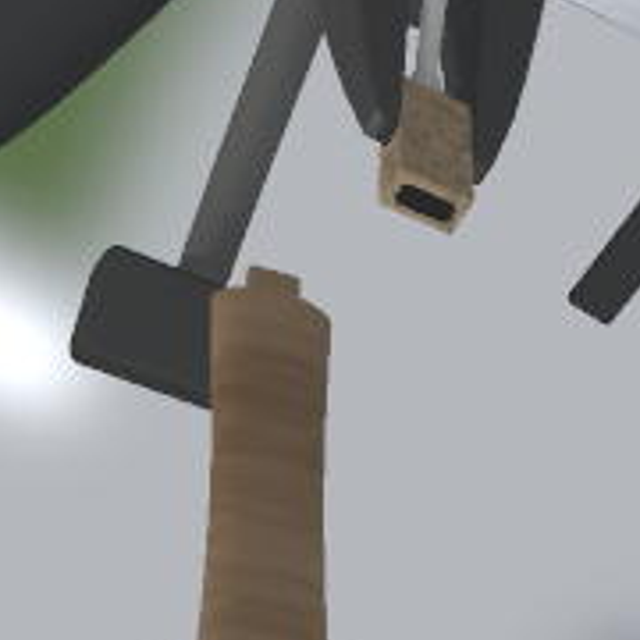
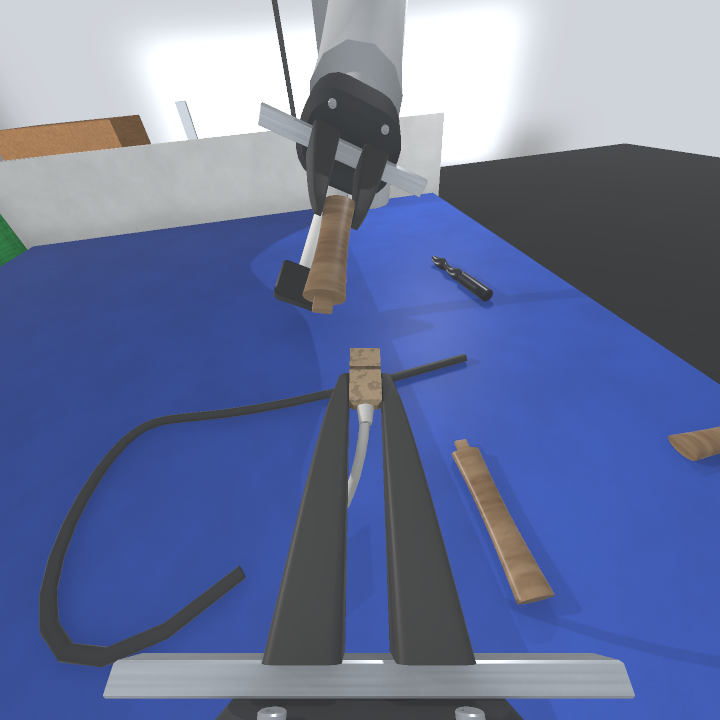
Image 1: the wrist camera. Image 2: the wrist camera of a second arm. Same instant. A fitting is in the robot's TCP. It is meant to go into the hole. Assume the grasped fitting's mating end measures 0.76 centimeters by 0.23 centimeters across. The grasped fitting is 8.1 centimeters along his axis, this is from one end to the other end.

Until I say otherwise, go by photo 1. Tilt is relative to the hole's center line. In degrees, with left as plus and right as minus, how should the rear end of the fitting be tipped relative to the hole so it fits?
+3°
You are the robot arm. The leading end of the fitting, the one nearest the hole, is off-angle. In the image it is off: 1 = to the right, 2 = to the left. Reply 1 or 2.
2
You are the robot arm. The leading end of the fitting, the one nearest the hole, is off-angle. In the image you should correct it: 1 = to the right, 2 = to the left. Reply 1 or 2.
1
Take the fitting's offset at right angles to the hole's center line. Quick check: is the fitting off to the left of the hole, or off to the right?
It's off to the left.
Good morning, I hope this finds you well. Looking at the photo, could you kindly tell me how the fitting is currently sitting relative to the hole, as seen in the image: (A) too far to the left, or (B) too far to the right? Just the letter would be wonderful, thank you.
A
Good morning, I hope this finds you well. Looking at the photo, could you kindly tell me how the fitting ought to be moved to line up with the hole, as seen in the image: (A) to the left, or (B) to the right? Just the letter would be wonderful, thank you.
B
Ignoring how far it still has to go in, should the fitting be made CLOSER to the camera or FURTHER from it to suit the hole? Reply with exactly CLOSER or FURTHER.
CLOSER
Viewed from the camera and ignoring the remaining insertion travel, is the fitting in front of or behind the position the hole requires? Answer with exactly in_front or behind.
behind
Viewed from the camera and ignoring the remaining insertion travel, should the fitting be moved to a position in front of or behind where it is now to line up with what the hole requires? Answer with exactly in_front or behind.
in_front
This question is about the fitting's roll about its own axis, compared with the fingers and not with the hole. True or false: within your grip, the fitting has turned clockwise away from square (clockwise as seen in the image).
True
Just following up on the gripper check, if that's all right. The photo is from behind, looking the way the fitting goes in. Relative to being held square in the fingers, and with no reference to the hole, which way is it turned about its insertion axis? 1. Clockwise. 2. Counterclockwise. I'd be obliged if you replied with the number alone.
1
